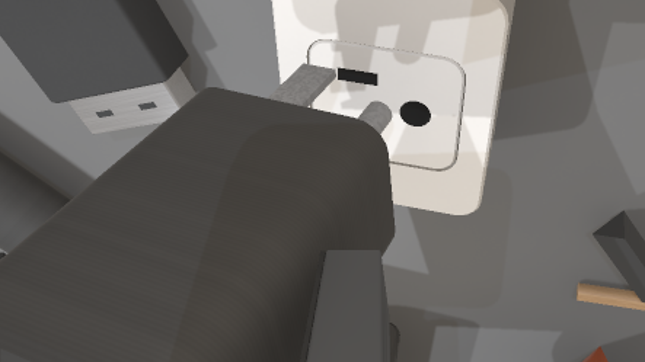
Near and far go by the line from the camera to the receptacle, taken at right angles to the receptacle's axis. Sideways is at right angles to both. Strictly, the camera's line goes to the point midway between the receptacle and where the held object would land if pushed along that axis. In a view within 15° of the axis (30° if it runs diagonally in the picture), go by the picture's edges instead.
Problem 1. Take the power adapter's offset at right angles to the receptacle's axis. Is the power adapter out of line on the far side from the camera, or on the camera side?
On the camera side, 2.7 mm.
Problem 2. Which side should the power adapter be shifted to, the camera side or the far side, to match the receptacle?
The far side, 2.7 mm.
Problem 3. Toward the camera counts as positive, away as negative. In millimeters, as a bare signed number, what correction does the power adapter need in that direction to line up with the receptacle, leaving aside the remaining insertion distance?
-2.7
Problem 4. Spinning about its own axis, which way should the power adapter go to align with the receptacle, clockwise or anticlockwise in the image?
It should go clockwise.
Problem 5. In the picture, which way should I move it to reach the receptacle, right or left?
right
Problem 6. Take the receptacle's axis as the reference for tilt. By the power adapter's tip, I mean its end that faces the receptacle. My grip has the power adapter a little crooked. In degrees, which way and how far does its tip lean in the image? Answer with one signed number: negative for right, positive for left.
-11°
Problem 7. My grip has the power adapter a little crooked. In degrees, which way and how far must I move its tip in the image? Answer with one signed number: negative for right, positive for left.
11°
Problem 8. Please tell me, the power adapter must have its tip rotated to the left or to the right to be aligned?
To the left.
